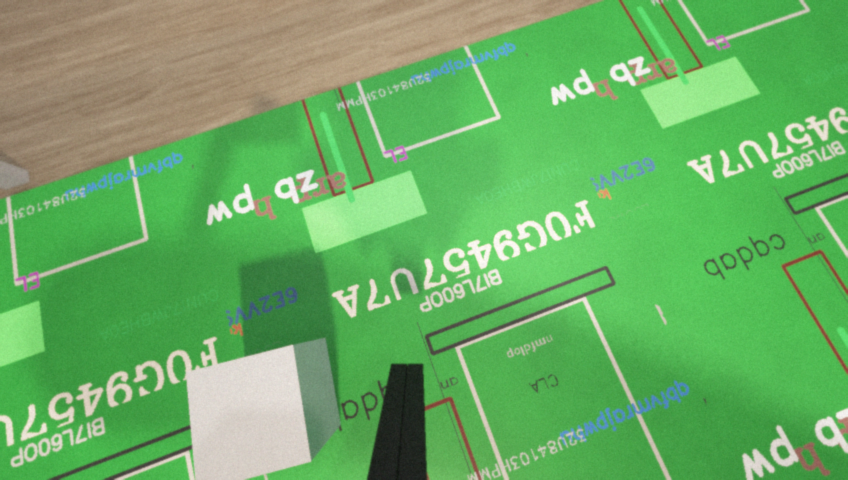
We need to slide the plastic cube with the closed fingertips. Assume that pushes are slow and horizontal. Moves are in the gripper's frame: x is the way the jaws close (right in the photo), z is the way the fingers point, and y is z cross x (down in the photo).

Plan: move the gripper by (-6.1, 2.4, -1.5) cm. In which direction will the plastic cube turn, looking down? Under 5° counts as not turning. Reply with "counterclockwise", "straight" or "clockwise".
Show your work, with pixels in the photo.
The push goes from (407, 372) to (266, 441).
In the photo, it goes mostly left.
The center of mass is at (272, 401). Projected to the push's height, it's at (255, 410).
The push's line passes below the center of mass.
Pushing left, below the center of mass, turns it clockwise.
Answer: clockwise

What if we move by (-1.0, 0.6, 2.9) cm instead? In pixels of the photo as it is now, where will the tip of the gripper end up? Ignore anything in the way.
(392, 342)
